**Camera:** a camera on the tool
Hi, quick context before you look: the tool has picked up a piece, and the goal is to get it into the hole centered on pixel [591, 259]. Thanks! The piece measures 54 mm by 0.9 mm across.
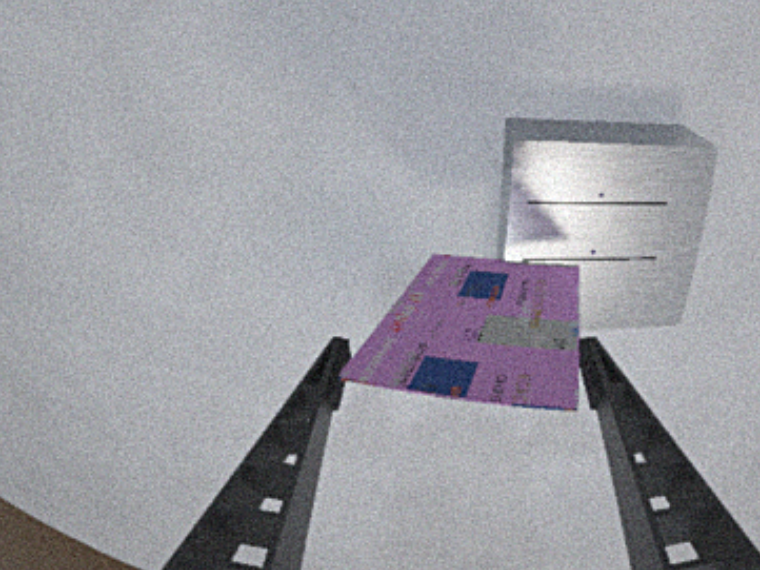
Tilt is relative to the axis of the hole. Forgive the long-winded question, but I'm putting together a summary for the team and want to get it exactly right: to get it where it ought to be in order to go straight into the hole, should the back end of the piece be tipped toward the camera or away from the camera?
Away

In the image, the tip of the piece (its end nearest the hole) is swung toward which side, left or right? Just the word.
right

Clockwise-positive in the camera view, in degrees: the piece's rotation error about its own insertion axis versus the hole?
-2°

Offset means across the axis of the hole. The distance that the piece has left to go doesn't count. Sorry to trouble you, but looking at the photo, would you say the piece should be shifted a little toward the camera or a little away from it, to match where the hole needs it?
away

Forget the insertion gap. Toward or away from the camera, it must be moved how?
Away from the camera

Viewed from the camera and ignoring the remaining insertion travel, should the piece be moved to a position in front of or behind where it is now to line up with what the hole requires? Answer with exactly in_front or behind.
behind

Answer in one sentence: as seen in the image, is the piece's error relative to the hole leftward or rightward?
Its error is leftward.

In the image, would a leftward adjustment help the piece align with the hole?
No

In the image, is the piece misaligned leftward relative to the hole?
Yes
